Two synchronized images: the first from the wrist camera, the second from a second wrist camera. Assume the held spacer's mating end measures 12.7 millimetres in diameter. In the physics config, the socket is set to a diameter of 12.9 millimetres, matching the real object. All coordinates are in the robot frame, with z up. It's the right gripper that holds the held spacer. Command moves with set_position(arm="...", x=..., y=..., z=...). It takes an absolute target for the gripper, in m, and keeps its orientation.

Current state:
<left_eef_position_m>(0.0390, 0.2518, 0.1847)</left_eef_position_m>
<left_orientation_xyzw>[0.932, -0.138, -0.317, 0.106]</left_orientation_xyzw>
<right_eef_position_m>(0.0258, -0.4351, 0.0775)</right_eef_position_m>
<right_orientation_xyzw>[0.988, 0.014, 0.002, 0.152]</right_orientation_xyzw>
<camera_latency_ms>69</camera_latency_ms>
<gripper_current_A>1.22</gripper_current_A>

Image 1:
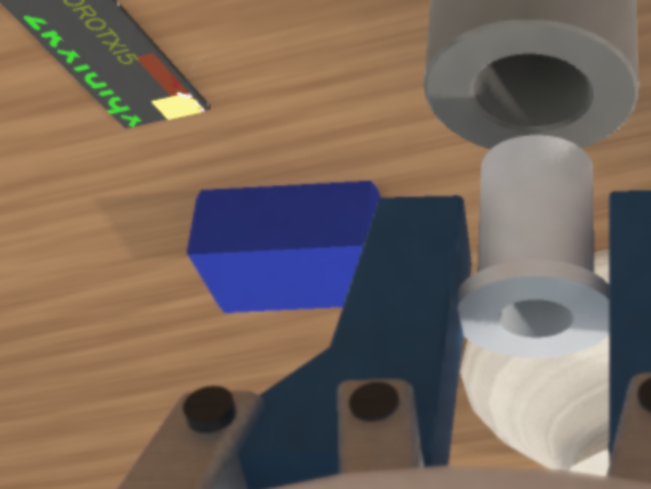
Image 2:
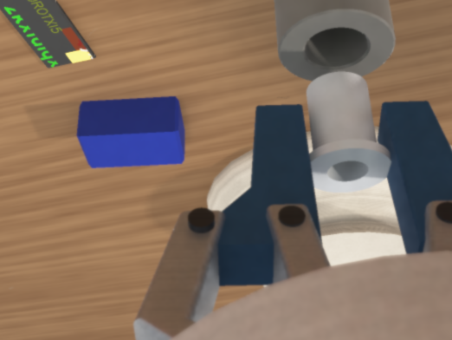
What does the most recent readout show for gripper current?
1.22 A

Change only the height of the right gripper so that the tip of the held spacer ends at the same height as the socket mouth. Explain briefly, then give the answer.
Now at (0.0258, -0.4351, 0.0775)
Move by (0.0000, 0.0000, -0.0054)
x: 0.0258 + 0.0000 = 0.0258
y: -0.4351 + 0.0000 = -0.4351
z: 0.0775 - 0.0054 = 0.0721
=> set_position(arm="right", x=0.0258, y=-0.4351, z=0.0721)
